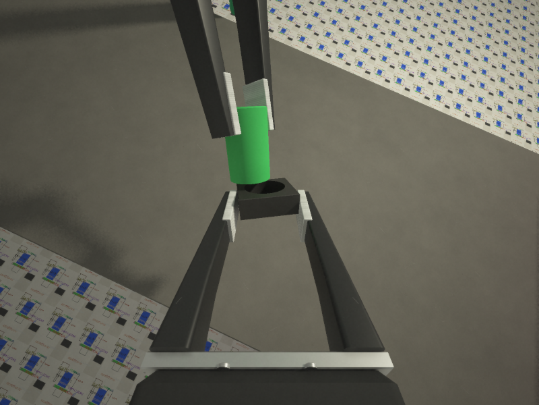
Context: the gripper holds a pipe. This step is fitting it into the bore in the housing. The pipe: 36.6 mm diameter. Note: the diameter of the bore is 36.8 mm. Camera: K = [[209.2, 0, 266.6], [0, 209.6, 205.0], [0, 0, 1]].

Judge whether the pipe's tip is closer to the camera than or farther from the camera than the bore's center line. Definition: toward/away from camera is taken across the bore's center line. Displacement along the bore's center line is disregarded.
farther
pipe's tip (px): (250, 178)
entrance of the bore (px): (264, 186)
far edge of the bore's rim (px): (263, 180)
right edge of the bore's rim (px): (284, 185)
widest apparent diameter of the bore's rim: 41 px
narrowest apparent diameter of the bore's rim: 13 px
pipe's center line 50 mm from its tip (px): (245, 119)
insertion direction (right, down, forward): [0.04, 0.92, 0.40]
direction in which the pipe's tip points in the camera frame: [0.05, 0.91, 0.41]
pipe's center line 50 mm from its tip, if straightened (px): (246, 119)
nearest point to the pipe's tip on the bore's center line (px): (264, 180)
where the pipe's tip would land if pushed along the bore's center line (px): (250, 184)
